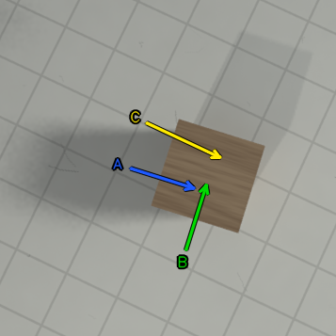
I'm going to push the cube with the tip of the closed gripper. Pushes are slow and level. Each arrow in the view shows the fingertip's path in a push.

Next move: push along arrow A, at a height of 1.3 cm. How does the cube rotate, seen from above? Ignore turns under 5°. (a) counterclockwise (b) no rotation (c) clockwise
a
